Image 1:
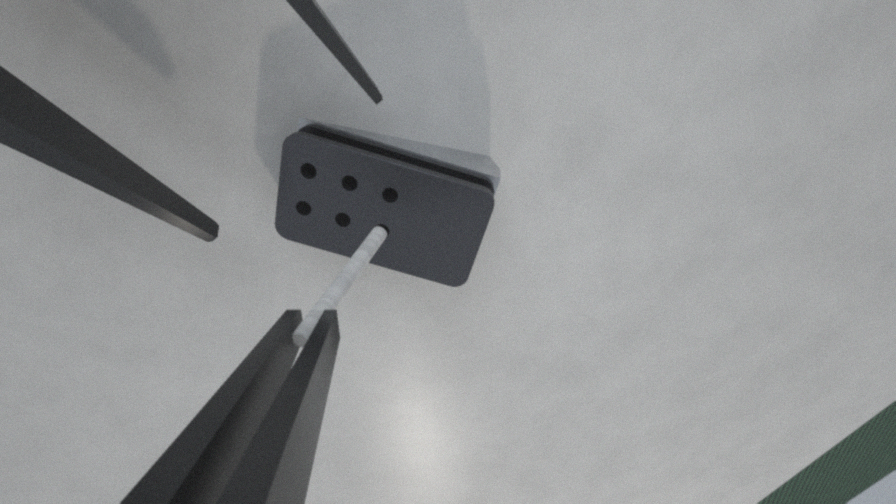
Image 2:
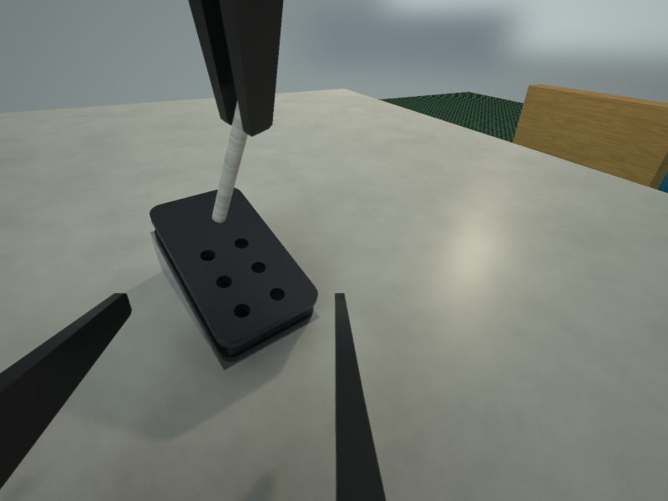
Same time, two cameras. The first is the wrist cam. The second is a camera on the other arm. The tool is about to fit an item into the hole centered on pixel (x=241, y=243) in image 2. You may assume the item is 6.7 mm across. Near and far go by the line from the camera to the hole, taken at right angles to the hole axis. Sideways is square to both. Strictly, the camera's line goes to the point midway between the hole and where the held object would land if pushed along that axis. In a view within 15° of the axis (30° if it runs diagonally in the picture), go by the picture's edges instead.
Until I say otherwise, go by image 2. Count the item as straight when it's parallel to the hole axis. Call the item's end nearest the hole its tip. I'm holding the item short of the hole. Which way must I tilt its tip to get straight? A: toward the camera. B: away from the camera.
A

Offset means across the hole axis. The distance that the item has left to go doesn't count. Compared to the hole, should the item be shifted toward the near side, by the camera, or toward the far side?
Toward the far side, 3 mm.

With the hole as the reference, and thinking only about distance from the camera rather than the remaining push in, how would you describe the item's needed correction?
Further from the camera

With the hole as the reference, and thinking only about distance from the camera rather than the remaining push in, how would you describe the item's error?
Closer to the camera than the target

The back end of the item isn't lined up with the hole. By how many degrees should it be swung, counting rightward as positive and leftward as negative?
-11.2°

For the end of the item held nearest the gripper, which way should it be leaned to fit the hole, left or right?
left

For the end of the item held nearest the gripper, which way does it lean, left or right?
right

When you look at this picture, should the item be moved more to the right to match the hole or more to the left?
right

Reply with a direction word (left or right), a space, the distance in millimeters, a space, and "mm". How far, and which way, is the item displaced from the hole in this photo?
left 11 mm

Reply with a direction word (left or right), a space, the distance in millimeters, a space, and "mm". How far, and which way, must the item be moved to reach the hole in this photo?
right 11 mm
